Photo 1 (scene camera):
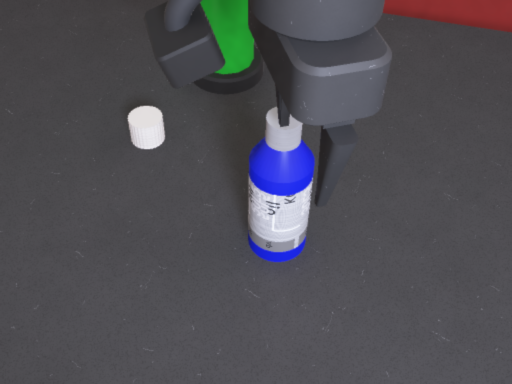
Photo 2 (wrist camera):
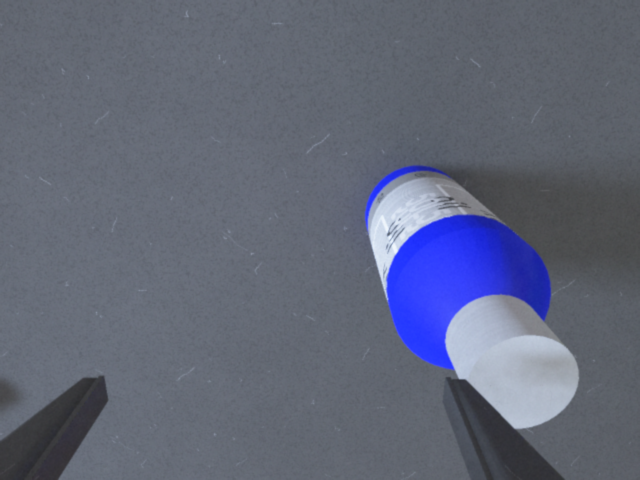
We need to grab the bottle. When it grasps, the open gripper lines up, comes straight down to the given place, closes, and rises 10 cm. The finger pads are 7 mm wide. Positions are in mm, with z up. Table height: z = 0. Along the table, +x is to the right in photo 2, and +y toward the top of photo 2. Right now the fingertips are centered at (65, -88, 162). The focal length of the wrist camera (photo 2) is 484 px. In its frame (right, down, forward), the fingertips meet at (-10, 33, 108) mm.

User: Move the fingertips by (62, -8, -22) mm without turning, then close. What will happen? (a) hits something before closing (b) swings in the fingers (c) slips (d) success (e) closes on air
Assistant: d

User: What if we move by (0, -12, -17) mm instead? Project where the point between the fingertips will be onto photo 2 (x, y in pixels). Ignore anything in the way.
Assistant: (282, 387)

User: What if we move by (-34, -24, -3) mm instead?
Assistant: (139, 463)
